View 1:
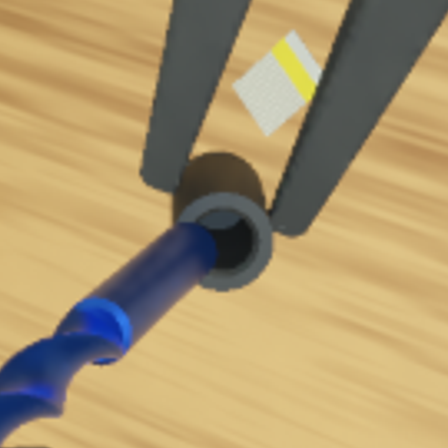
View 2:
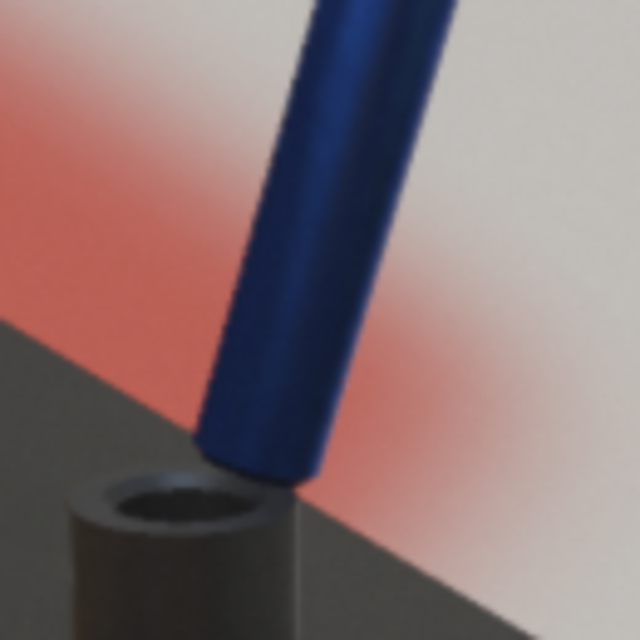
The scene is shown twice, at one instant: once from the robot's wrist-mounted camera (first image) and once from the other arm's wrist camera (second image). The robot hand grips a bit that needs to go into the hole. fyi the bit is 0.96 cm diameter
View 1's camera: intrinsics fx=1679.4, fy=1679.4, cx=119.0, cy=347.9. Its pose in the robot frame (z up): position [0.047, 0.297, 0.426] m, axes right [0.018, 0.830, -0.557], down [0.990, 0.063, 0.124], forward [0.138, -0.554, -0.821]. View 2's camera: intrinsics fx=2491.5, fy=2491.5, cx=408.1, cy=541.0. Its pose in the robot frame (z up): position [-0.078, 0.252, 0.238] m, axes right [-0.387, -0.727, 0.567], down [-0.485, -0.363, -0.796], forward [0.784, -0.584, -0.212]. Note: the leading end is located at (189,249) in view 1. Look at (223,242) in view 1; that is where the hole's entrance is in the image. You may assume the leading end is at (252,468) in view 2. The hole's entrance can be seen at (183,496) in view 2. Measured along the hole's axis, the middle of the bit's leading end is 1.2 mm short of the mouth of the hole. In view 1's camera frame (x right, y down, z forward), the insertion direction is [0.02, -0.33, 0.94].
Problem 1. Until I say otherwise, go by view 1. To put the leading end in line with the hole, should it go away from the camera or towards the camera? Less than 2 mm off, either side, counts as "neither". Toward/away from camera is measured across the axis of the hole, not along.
neither
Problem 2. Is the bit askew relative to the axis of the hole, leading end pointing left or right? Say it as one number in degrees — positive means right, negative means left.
16
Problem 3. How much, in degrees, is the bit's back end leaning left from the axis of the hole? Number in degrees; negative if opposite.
16
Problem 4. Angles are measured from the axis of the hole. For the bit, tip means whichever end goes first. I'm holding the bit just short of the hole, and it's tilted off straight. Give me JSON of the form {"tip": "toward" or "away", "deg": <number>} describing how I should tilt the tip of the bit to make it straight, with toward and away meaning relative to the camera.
{"tip": "toward", "deg": 3}
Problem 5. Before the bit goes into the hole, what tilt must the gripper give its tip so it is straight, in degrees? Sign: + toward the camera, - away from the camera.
+3°
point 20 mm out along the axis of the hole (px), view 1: (227,279)
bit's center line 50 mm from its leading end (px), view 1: (87,340)
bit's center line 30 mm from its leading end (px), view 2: (369,61)
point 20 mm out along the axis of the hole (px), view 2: (179,218)
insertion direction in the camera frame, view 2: [-0.01, 0.95, 0.33]
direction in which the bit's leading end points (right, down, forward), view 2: [-0.28, 0.93, 0.23]
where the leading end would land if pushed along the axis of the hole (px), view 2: (252,485)
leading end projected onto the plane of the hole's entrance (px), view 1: (188,247)
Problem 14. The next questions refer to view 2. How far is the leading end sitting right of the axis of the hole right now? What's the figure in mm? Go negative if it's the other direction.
4.9
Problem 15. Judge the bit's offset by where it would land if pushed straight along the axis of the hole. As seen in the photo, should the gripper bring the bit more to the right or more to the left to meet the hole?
It should bring it more to the left.
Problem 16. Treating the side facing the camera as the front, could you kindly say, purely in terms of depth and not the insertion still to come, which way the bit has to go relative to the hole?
Toward the front
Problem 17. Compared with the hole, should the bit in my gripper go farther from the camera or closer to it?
It should go closer to the camera.
